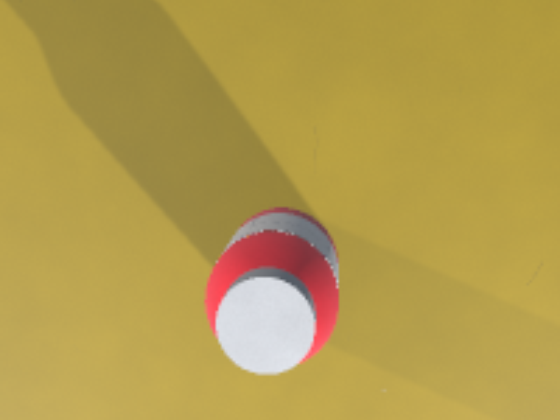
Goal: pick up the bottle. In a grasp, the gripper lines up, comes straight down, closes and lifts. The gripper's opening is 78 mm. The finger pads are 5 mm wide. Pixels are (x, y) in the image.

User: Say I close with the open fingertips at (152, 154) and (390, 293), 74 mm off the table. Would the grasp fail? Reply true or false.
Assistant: true
